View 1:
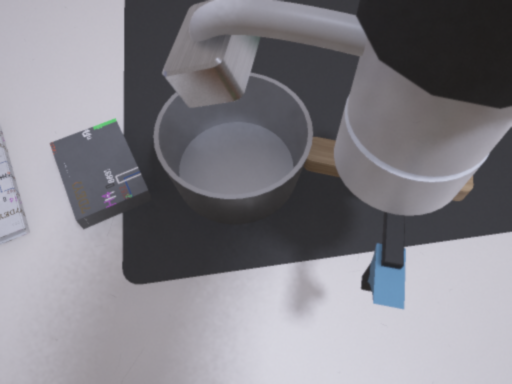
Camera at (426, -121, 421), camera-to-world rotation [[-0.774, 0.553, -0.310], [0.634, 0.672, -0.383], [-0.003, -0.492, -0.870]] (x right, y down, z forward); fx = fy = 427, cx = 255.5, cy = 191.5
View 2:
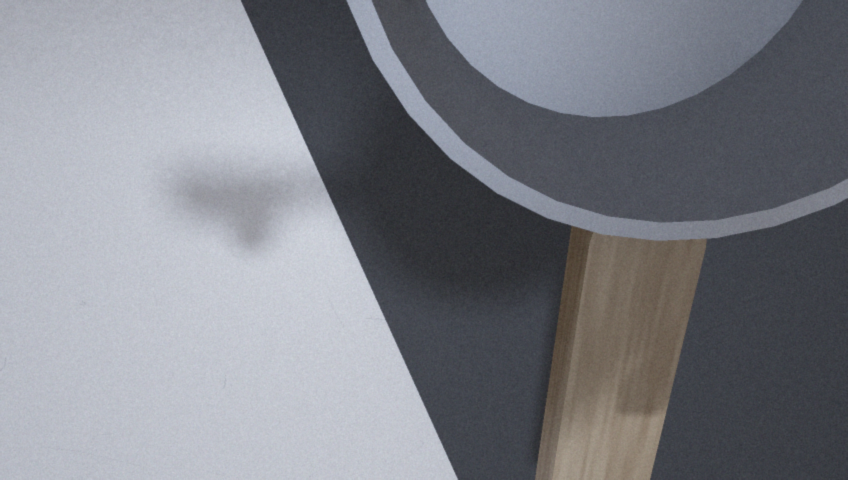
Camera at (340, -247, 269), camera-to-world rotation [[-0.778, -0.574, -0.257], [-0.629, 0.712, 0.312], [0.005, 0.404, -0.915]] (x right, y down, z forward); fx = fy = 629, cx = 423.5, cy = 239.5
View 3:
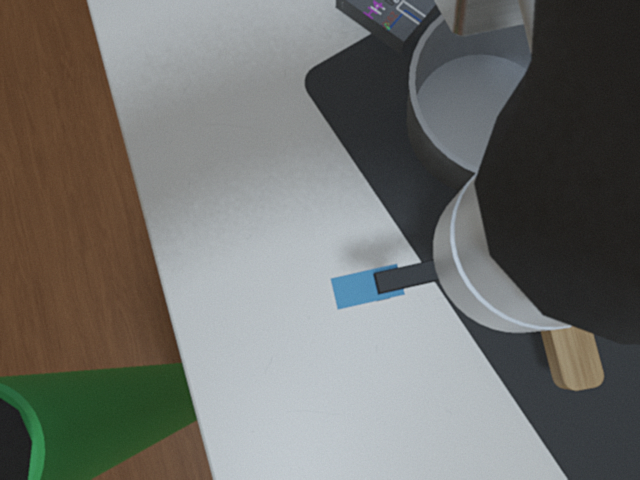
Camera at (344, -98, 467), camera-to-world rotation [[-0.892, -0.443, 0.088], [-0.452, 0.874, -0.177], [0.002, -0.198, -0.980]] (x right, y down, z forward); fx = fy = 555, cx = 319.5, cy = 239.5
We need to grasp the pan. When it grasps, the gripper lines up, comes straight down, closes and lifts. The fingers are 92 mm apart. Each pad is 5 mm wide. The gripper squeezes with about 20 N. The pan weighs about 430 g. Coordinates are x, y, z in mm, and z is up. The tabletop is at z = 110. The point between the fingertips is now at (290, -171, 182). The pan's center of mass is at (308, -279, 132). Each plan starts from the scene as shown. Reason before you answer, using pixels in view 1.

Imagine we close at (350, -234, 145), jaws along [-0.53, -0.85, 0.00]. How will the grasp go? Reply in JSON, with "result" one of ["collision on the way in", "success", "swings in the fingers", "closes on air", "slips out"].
Open fingertips: (232, 164) and (247, 279)
Their height above the table: 35 mm
Way in: clear.
The fingers overlap it by 21 mm from their tips.
Width at the pads: 5 mm
Once gripped, the pads press on it head-on.
Weight: about 430 g
Center of mass: (245, 157), 54 mm horizontally from the middle of where it's gripped
The pads can hold that.
Answer: {"result": "success"}

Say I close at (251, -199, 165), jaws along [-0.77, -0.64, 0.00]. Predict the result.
Open fingertips: (372, 216) and (380, 111)
Their height above the table: 55 mm
Way in: clear.
Between the pads: nothing. They close 3 mm short of it.
Answer: The fingers miss it, and close on air.
